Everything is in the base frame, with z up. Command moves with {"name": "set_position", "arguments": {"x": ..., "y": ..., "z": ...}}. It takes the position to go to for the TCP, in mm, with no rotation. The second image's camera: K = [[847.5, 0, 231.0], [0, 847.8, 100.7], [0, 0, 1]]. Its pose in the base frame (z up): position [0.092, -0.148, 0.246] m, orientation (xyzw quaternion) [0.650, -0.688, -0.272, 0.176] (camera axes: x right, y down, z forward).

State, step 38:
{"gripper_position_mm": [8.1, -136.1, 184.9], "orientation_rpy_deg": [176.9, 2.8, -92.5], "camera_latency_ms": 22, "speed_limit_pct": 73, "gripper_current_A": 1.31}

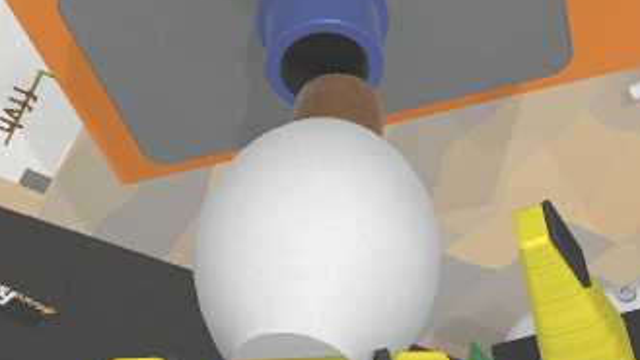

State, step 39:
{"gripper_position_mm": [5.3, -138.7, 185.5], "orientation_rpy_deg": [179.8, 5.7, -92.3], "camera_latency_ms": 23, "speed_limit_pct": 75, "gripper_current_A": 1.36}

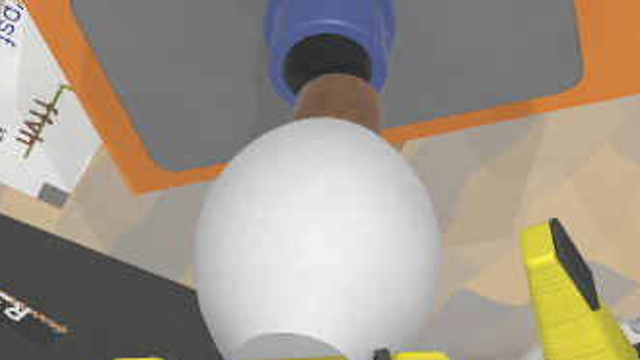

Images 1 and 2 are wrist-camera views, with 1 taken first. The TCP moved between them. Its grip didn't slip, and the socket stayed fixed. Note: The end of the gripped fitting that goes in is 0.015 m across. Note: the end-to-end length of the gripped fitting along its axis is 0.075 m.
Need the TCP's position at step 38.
[8.1, -136.1, 184.9]

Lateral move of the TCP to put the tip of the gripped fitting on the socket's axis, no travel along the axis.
{"name": "set_position", "arguments": {"x": 5.5, "y": -136.3, "z": 185.5}}
